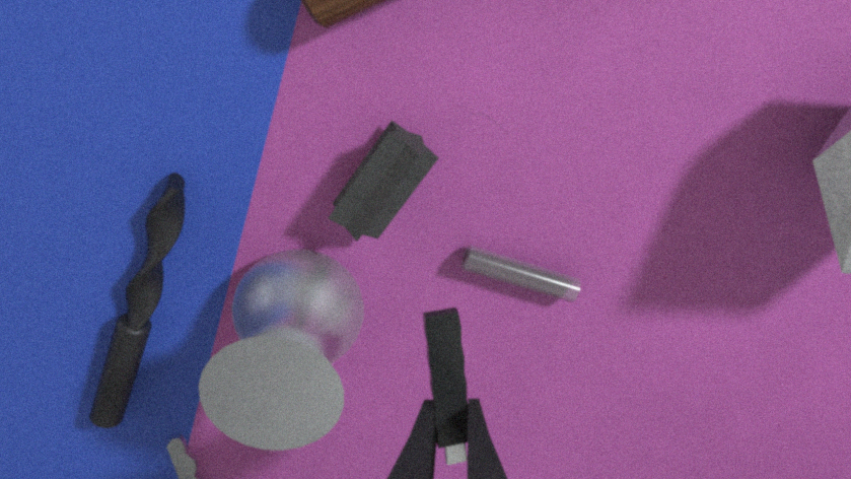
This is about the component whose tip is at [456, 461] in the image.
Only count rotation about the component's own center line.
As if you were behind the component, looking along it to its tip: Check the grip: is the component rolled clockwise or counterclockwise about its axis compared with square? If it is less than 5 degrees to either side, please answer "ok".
counterclockwise
